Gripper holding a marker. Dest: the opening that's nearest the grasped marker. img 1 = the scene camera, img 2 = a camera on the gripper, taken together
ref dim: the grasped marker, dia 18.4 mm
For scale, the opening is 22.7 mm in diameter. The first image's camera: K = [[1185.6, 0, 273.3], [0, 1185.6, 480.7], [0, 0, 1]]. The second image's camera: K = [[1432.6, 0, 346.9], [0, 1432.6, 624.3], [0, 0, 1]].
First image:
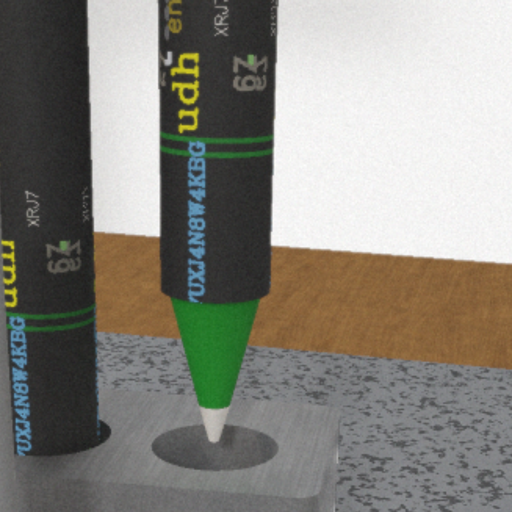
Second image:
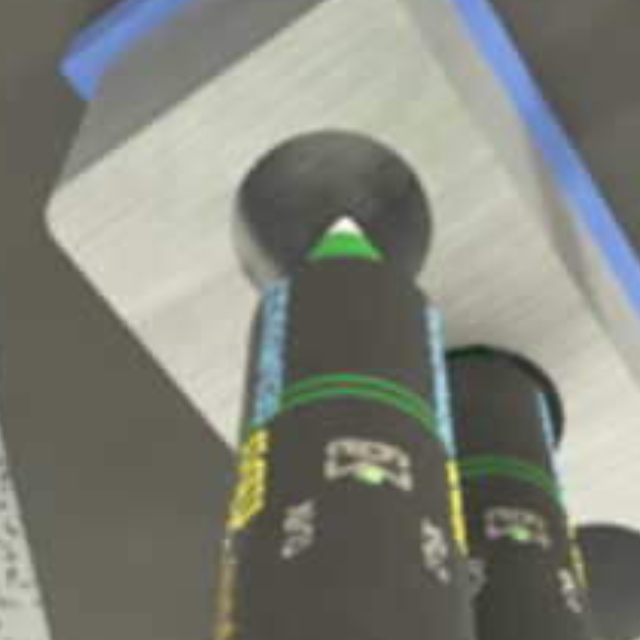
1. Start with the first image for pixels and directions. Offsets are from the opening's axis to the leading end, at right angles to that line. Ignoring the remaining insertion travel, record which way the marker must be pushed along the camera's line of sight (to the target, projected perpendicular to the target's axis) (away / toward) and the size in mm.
Away, 1.8 mm

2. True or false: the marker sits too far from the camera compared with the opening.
False
